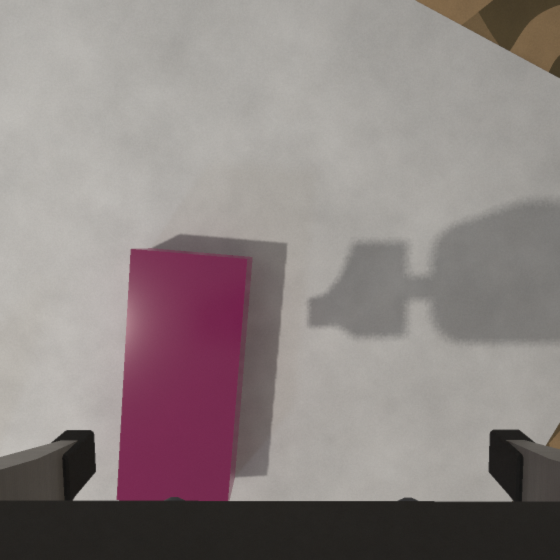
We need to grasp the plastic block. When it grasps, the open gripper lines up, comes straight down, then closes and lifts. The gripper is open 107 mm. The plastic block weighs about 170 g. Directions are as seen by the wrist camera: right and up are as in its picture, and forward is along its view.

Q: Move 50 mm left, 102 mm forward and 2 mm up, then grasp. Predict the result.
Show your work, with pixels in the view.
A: Open fingertips: (83, 368) and (291, 367)
Their height above the table: 10 mm
Way in: clear.
The fingers overlap it by 19 mm from their tips.
Width at the pads: 54 mm
Once gripped, the pads press on it about 5° from head-on.
Weight: about 170 g
Center of mass: (187, 373), 2 mm horizontally from the middle of where it's gripped
The pads can hold that.
Answer: It's held firmly, and lifts cleanly.
